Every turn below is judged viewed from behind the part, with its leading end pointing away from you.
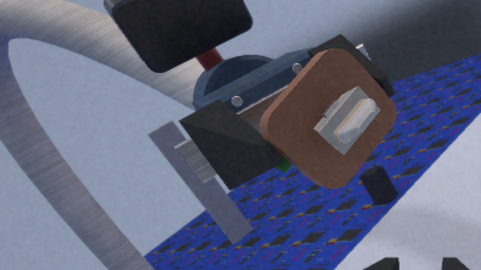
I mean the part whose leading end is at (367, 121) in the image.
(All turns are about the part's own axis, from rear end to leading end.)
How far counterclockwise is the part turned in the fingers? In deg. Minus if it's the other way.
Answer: -17
